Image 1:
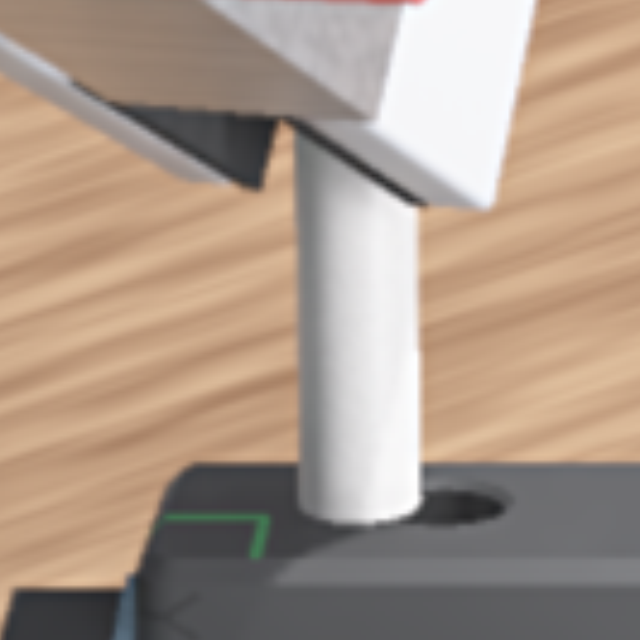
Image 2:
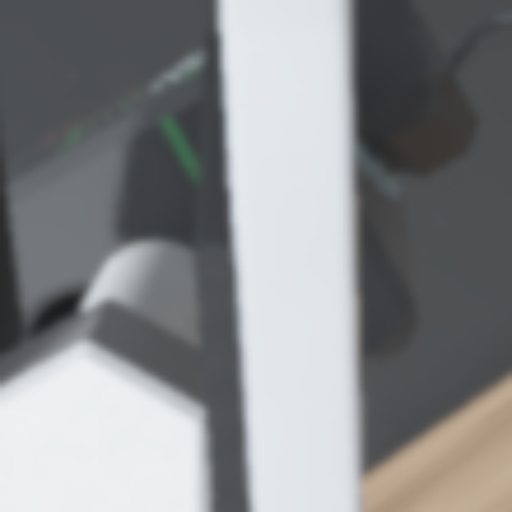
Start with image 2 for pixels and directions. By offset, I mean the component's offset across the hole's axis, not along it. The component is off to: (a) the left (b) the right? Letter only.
b
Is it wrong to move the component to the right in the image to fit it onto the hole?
Yes
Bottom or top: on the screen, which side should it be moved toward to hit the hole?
bottom
